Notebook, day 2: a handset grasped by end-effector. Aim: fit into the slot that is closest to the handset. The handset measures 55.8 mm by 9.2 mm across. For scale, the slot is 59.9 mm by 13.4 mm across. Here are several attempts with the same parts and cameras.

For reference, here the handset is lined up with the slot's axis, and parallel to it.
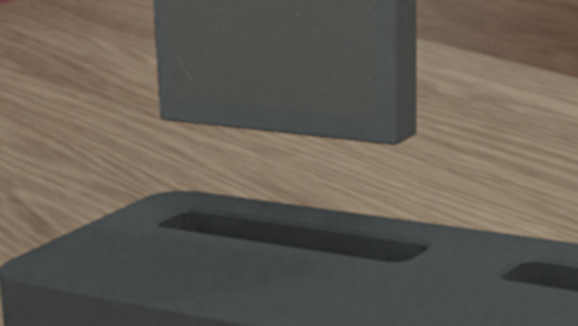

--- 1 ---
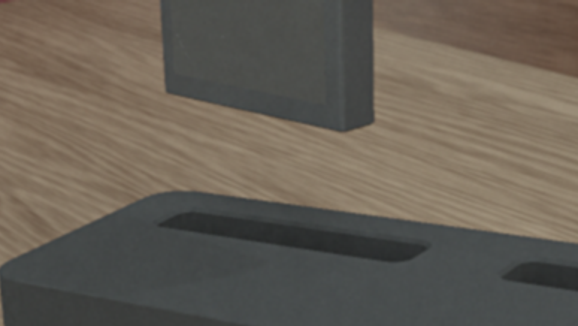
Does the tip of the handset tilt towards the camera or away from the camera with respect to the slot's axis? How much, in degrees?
0 degrees
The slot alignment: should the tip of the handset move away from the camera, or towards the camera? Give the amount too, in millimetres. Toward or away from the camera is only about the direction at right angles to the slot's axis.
towards, 9 mm
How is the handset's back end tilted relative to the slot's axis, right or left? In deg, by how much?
0 degrees
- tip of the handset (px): (264,107)
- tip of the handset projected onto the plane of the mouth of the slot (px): (268,220)

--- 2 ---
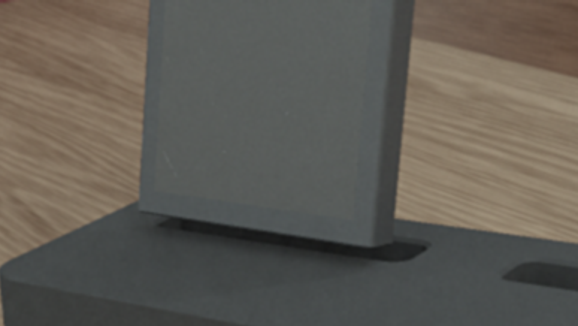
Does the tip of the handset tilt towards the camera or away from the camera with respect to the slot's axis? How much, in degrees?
towards, 9 degrees
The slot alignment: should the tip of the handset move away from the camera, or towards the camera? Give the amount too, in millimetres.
away, 7 mm
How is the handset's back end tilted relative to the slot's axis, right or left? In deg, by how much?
right, 6 degrees
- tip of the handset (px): (260,227)
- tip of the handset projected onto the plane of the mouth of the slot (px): (260,245)

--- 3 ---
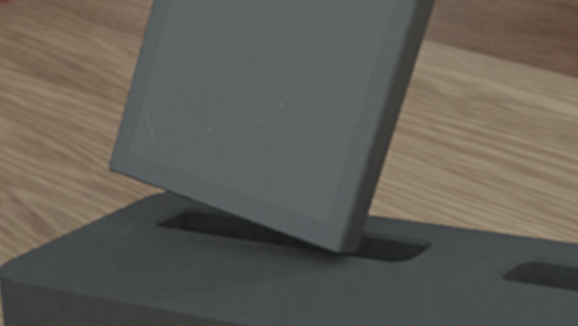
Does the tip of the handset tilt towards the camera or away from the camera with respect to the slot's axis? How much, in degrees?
towards, 9 degrees
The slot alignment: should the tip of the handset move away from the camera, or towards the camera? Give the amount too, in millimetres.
away, 5 mm
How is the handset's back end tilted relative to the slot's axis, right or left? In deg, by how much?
right, 19 degrees
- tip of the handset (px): (228,210)
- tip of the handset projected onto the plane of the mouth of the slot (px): (229,243)

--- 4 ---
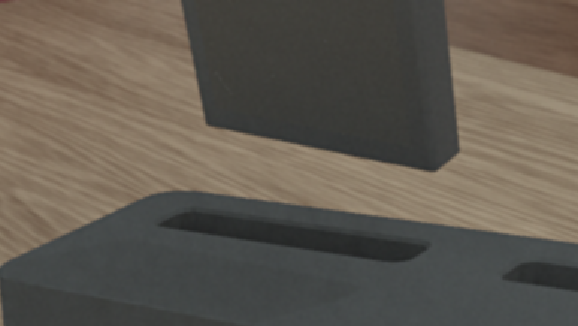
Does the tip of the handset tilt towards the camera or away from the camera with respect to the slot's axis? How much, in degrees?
away, 13 degrees
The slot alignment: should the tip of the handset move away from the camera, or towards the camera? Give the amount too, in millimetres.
away, 10 mm
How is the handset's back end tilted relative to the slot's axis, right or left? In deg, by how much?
left, 7 degrees
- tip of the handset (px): (326,138)
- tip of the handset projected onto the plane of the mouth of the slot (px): (329,247)

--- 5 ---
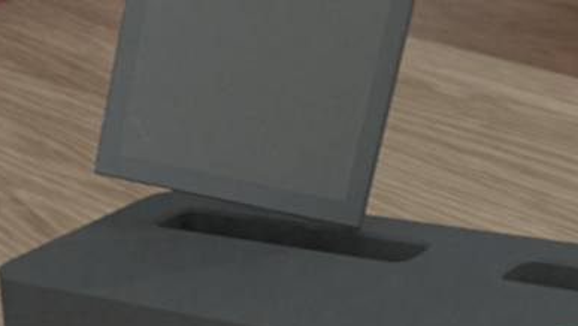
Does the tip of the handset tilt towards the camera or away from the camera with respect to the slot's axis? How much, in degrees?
towards, 7 degrees
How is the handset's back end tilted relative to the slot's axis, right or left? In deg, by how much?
right, 14 degrees
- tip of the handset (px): (227,198)
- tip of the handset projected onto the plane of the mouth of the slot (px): (229,236)

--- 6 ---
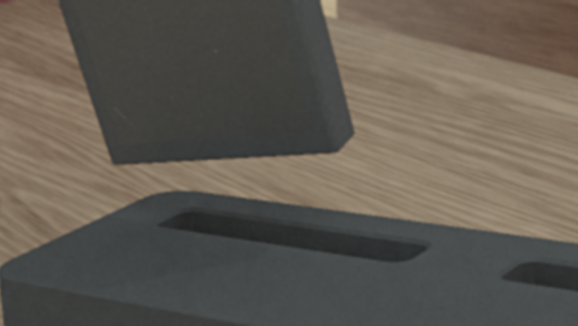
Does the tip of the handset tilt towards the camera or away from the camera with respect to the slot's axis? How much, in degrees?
away, 7 degrees
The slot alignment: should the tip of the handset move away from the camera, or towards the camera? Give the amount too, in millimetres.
towards, 9 mm
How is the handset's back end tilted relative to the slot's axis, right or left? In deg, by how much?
left, 13 degrees
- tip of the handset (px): (229,150)
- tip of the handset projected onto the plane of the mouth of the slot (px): (232,222)

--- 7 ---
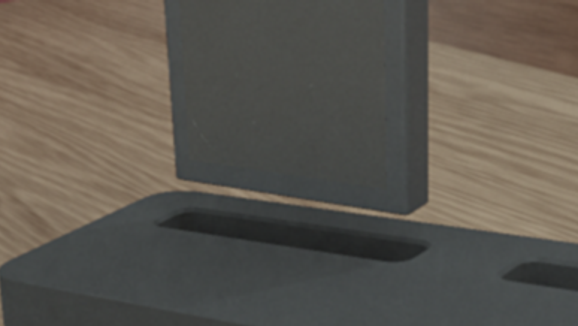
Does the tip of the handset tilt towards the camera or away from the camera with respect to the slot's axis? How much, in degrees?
away, 2 degrees
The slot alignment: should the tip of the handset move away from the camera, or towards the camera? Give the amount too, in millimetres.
away, 1 mm
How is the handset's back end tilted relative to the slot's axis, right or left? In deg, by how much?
0 degrees
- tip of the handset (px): (297,190)
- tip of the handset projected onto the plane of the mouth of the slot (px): (298,234)
